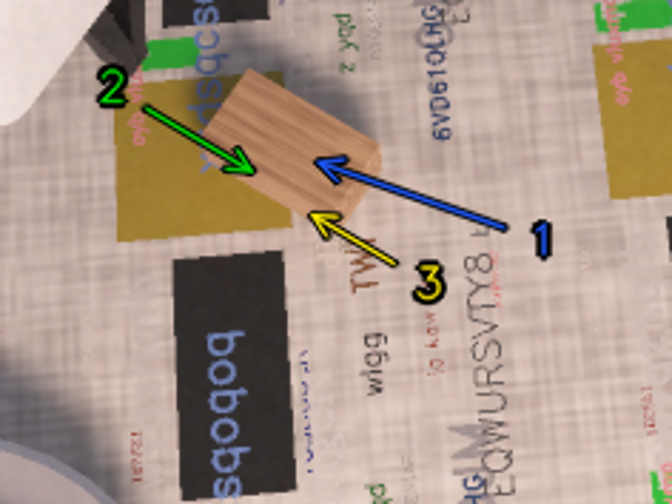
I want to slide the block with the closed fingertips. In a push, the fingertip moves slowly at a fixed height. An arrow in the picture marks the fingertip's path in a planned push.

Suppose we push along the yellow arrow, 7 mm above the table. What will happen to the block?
It slides, and turns clockwise by about 10° (seen from above).
